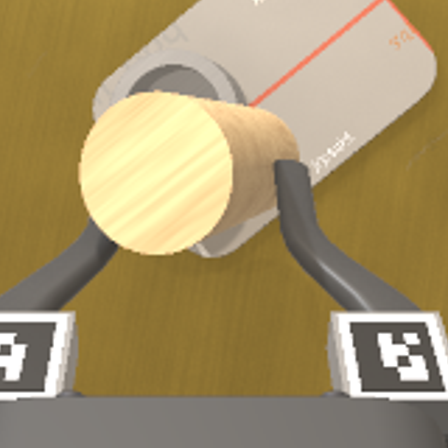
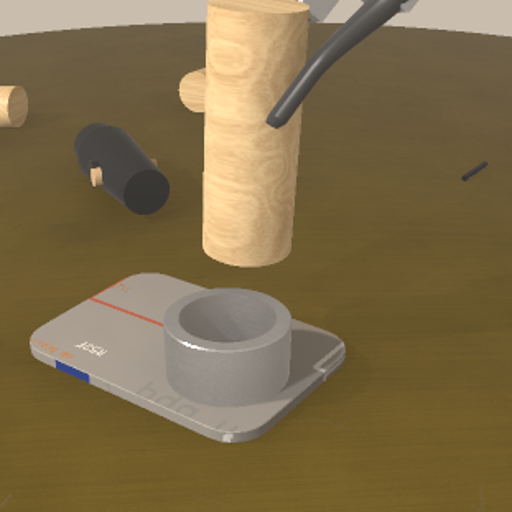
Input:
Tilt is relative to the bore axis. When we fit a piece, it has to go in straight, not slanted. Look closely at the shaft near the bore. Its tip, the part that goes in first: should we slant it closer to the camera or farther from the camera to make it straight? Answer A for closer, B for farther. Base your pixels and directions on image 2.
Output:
A

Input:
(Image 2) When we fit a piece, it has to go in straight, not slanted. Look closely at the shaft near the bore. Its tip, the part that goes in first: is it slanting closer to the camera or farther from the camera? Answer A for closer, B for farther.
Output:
B

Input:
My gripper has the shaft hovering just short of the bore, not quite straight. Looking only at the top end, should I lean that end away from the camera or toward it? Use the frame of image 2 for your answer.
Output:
Away from the camera.

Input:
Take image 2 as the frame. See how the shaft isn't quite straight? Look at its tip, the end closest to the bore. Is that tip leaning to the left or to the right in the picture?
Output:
Left

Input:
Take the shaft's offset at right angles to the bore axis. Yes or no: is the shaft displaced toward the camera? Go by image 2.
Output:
No

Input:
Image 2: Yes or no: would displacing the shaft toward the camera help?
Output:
Yes

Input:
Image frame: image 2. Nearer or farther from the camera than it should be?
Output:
farther

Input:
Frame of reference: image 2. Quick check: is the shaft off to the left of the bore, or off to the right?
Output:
It's off to the right.

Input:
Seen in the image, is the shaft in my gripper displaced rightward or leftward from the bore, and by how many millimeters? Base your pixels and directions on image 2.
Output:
Rightward, 5.5 mm
